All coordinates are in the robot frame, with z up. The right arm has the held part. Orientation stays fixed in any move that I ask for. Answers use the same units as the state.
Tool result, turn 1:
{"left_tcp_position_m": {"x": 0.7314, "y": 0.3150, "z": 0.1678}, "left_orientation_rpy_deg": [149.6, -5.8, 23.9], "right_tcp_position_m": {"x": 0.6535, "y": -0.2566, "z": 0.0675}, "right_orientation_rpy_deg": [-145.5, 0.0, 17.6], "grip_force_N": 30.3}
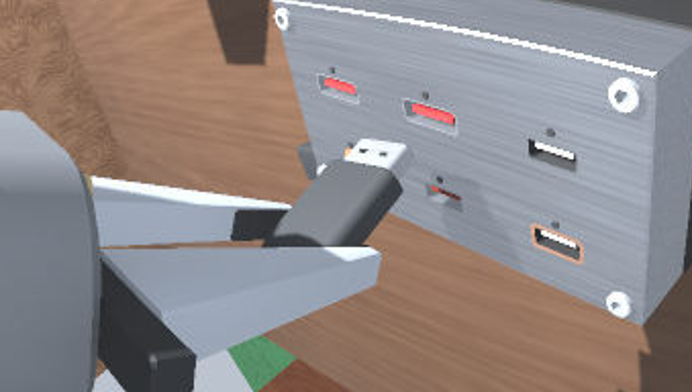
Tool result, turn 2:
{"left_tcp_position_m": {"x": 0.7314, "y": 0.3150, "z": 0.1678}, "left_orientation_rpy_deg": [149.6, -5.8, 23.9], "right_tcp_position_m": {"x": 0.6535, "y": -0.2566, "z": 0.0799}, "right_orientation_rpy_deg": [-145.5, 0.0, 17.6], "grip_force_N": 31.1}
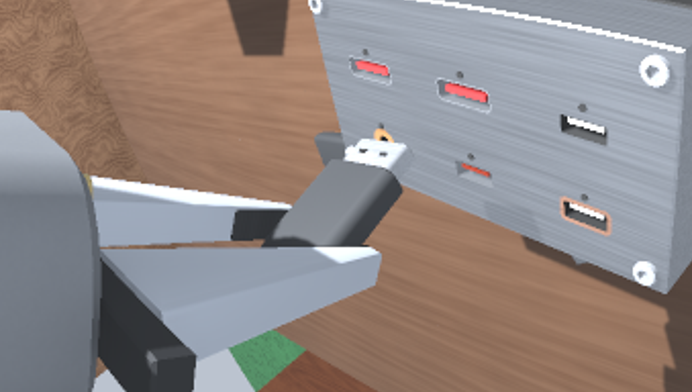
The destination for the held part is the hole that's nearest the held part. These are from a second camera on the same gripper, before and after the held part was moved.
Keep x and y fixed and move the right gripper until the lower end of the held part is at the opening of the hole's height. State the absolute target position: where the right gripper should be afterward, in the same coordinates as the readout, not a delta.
{"x": 0.6535, "y": -0.2566, "z": 0.0543}
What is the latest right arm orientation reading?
[-145.5, 0.0, 17.6]
